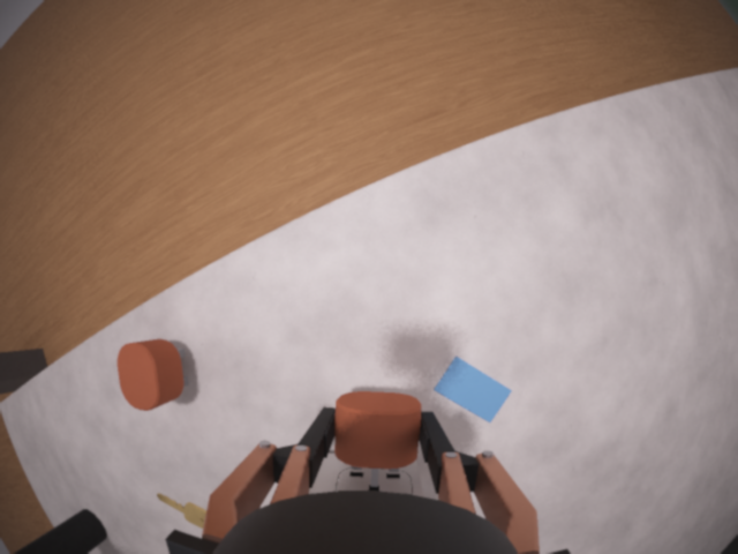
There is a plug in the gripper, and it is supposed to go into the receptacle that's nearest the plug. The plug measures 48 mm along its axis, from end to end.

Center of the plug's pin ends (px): [374, 477]
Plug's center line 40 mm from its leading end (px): [378, 414]
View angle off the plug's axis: 60°
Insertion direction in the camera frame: [-0.04, 1.00, -0.07]
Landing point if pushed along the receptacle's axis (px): [374, 483]
